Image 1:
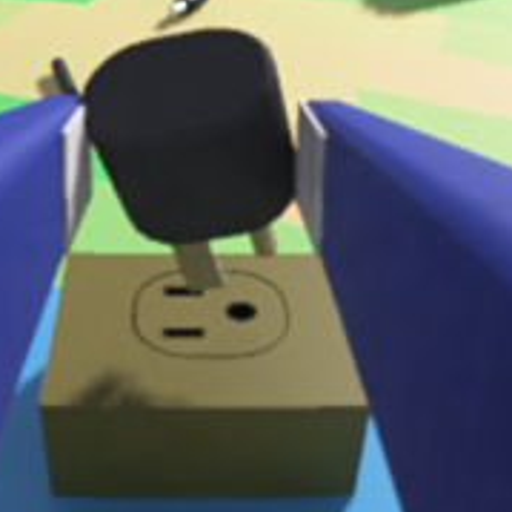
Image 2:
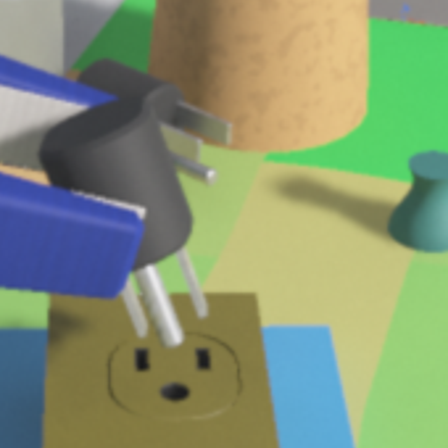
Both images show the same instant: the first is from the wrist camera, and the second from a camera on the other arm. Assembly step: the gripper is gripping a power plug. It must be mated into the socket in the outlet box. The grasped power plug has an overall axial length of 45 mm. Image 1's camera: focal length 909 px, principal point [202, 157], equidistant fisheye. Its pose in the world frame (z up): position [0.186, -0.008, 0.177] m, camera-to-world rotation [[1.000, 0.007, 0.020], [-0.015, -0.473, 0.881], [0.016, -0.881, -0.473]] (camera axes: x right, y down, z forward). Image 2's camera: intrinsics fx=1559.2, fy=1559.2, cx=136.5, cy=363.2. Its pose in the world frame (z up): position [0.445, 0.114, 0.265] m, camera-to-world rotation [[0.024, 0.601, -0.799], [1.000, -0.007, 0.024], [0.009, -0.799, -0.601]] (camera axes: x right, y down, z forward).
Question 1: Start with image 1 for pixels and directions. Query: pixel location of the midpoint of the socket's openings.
[210, 311]
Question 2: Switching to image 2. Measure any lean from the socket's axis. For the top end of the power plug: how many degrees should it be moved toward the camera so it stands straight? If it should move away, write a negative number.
+14°
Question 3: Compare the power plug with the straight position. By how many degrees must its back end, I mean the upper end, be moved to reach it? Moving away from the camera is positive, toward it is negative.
-14°
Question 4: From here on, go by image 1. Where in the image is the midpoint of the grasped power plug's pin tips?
[234, 253]
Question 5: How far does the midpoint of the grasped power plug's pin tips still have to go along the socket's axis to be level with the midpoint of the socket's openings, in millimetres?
13.6 mm
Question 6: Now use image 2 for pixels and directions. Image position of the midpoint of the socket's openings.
[173, 374]
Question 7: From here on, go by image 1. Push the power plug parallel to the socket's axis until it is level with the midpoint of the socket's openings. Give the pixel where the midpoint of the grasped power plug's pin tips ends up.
[231, 313]
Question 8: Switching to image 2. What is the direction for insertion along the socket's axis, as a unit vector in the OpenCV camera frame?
[-0.01, 0.80, 0.60]
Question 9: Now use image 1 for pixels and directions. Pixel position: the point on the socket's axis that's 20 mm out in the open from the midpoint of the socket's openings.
[212, 222]
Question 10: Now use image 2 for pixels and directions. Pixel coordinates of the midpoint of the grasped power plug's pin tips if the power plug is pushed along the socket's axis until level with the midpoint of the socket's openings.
[171, 386]
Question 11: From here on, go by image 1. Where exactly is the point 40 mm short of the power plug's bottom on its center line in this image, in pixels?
[182, 102]
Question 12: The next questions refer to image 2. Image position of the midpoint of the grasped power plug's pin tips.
[173, 332]
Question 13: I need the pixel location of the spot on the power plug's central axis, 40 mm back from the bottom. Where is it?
[101, 146]
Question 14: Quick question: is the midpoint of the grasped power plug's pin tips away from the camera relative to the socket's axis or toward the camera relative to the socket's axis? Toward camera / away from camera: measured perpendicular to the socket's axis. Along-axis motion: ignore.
Toward
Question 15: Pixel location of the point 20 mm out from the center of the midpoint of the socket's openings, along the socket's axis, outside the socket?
[176, 293]
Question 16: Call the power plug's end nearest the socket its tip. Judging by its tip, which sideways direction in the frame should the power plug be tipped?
Left
